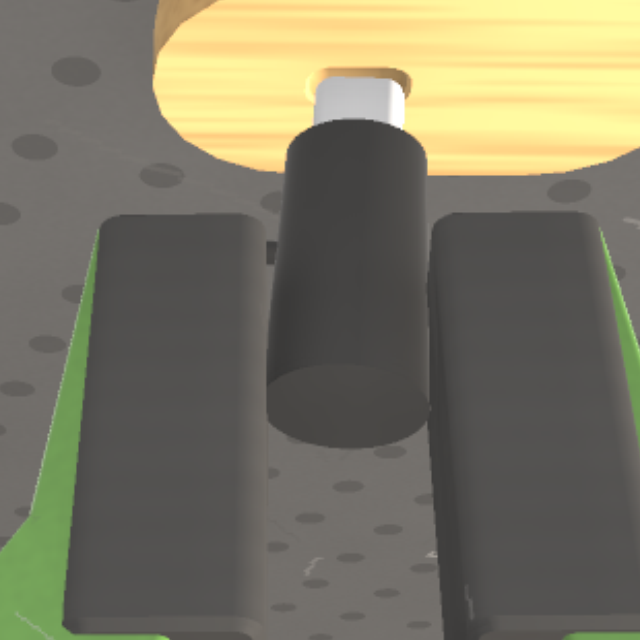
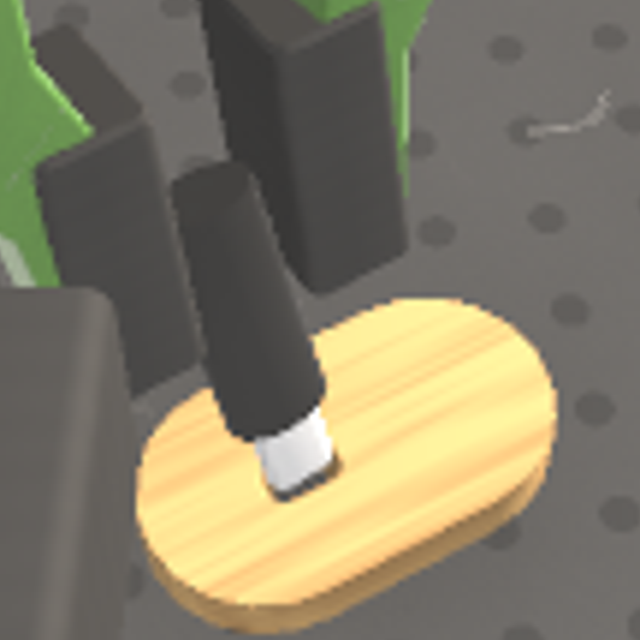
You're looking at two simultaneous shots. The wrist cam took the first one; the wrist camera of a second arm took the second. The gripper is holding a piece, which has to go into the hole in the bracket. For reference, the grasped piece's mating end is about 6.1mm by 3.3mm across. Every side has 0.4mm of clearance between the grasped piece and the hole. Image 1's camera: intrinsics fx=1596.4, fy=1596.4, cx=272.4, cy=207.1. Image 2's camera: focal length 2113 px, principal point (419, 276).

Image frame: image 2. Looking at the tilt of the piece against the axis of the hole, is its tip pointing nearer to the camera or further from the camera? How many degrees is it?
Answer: 15 deg nearer
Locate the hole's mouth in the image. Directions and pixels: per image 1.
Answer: (358, 87)
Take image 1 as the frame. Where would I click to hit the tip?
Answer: (359, 96)
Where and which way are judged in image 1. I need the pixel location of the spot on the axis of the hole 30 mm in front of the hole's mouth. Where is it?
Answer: (379, 490)
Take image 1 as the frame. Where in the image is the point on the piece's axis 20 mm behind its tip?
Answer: (350, 286)
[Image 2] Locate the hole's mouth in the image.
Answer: (300, 471)
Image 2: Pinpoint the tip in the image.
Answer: (300, 466)
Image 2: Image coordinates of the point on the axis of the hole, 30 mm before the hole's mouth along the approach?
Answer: (289, 264)
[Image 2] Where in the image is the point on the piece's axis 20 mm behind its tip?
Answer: (234, 293)
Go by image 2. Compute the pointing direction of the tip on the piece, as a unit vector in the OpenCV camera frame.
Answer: [0.23, 0.74, 0.64]
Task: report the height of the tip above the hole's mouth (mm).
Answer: 1
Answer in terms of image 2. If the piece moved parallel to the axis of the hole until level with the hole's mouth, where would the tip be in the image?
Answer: (300, 470)
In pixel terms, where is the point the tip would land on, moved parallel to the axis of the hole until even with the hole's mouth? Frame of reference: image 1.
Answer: (358, 87)
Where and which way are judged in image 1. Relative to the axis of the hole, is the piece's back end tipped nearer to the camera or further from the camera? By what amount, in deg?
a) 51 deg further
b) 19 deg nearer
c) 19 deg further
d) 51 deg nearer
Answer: b
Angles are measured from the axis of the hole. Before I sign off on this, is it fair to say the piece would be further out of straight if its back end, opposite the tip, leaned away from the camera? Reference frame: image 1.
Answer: No
